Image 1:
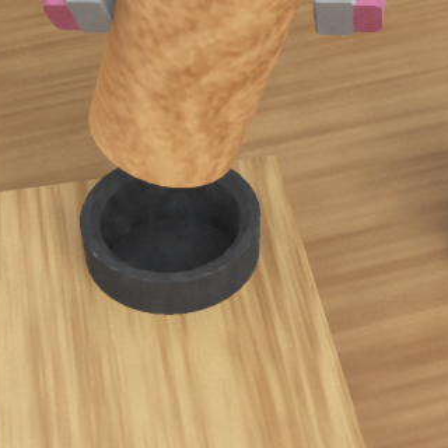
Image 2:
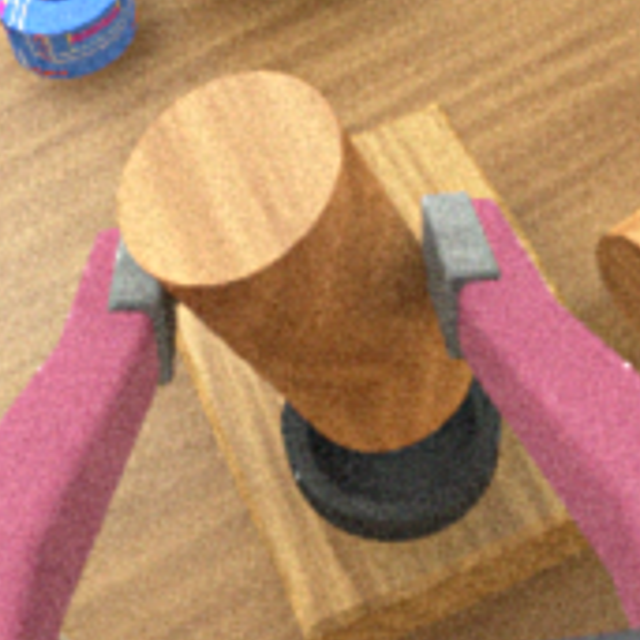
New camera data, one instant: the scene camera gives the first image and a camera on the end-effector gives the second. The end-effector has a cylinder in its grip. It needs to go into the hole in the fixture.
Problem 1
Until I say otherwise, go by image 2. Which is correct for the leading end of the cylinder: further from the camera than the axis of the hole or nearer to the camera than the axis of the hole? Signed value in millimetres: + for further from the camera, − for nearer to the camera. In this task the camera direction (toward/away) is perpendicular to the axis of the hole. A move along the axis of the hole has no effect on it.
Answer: -0.1
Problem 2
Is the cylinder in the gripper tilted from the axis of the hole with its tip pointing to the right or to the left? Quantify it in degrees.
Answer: Right, 17°
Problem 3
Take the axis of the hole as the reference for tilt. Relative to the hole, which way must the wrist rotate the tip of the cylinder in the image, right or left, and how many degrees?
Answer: Left, 17 degrees
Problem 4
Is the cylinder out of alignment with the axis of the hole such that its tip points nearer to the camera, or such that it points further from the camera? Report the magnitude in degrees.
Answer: Further, 1°
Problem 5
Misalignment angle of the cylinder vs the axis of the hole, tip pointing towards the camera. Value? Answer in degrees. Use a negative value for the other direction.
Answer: -1
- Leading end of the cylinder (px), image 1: (164, 130)
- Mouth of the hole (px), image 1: (169, 213)
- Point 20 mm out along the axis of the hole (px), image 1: (165, 142)
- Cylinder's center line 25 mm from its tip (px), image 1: (197, 29)
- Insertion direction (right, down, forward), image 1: [0.05, 0.62, 0.78]
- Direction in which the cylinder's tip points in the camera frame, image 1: [-0.24, 0.57, 0.79]
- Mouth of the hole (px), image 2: (390, 418)
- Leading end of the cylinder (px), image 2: (384, 361)
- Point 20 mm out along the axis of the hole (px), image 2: (385, 369)
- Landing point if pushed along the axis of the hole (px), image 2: (390, 419)
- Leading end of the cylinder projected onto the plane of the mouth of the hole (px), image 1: (170, 212)
